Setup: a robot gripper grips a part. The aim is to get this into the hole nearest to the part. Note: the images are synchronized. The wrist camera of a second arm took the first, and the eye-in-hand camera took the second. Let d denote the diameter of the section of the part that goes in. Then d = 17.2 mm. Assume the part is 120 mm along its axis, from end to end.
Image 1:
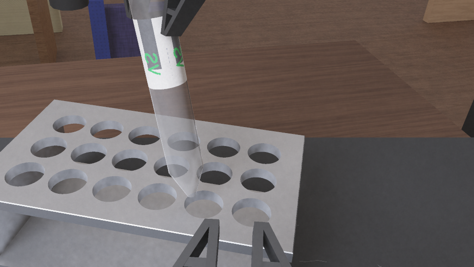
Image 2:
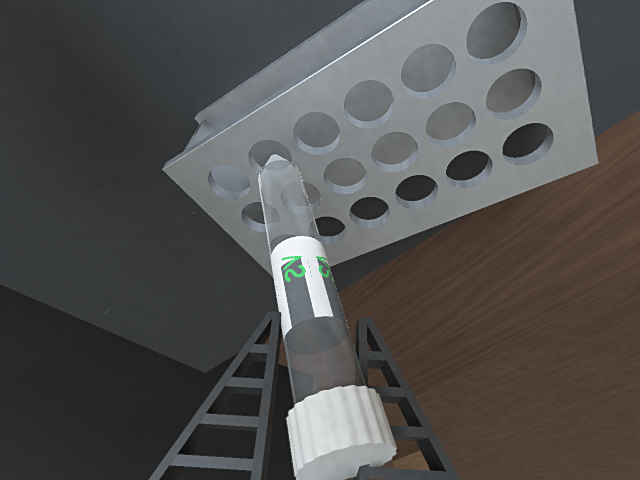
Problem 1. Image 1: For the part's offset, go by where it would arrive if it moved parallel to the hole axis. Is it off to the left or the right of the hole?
left
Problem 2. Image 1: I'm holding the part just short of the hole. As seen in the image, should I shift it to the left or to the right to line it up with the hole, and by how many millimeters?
To the right, 6.1 mm
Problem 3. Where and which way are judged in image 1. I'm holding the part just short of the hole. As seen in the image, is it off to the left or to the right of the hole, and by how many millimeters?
To the left, 6.1 mm
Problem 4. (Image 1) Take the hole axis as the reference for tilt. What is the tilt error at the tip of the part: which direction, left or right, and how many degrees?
Right, 10°
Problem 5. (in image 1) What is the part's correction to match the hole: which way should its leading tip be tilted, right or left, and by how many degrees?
Left, 10 degrees
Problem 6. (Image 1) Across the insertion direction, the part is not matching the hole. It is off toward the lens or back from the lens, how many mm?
Toward the lens, 0.9 mm.
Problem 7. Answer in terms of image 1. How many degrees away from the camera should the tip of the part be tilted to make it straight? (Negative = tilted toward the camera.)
11°
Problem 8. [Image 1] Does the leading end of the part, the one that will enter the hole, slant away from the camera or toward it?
toward
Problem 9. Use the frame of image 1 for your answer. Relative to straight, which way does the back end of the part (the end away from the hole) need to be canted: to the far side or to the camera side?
Camera side
